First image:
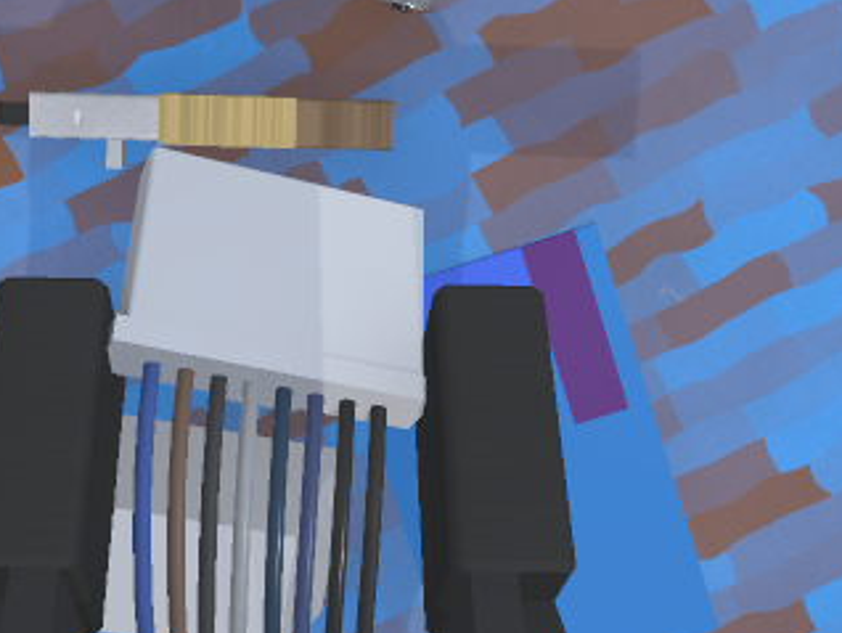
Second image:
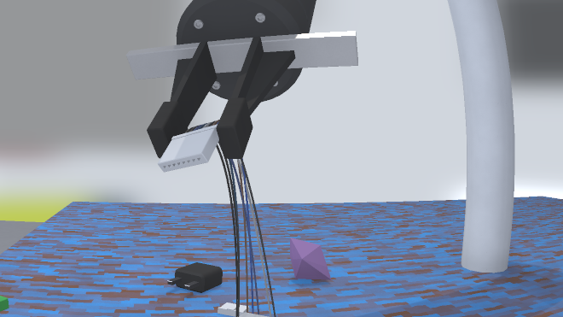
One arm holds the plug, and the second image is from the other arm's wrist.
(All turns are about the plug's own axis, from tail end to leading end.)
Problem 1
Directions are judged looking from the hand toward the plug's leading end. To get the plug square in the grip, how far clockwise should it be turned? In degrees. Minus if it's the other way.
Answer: -17
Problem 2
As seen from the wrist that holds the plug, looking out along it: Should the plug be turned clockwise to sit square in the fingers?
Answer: no
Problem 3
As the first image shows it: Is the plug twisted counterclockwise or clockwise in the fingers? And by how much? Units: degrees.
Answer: 17 degrees clockwise
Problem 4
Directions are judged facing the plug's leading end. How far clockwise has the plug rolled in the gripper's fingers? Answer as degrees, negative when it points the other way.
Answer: -17
